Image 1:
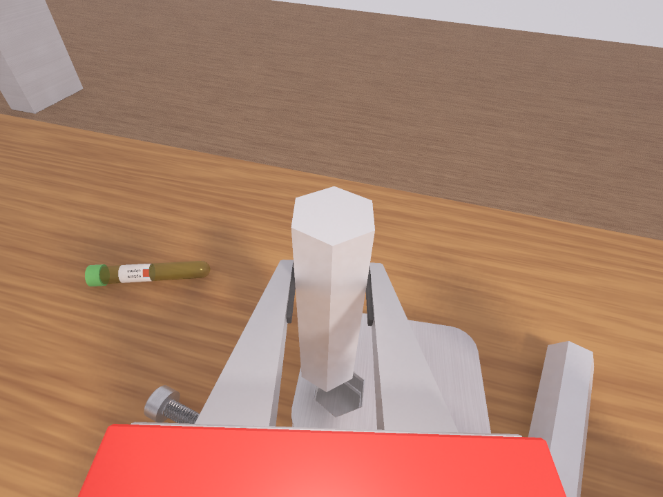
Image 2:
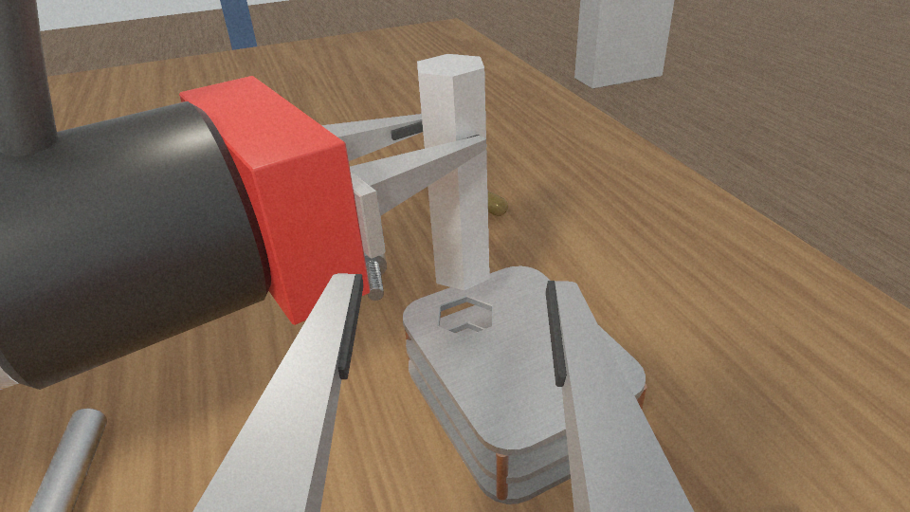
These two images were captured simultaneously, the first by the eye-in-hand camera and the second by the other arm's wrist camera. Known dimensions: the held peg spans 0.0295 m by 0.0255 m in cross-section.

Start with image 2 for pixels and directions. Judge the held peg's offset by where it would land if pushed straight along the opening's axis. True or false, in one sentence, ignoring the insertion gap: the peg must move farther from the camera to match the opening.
False, it must not move farther from the camera.
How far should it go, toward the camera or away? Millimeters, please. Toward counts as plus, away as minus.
+8.4 mm
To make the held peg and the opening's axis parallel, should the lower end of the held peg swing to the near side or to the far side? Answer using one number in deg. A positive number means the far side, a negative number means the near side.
1
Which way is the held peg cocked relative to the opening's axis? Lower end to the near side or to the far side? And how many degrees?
1° to the near side
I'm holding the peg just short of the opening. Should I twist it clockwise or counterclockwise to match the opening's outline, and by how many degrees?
Clockwise, 7 degrees.
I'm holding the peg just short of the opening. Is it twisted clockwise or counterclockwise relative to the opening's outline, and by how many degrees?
Counterclockwise, 7 degrees.
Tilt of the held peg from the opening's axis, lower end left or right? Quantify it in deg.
1° right
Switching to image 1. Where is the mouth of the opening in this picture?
(339, 388)
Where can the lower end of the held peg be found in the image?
(327, 364)
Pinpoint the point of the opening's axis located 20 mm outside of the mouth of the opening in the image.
(341, 372)
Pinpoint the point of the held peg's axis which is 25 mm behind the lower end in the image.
(328, 338)
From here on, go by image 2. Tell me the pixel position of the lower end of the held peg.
(461, 272)
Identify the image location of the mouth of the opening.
(465, 315)
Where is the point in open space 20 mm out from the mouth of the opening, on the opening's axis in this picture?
(464, 283)
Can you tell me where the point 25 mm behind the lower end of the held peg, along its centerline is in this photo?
(459, 228)
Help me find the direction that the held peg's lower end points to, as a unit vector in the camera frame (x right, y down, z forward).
[0.05, 0.82, 0.57]
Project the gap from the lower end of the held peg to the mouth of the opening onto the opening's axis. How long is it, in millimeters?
20.6 mm
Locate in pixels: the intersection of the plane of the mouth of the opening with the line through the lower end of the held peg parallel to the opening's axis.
(463, 304)
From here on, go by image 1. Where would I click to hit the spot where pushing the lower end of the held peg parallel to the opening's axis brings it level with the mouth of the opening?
(325, 381)
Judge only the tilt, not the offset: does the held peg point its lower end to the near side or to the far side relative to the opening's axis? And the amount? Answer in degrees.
0°
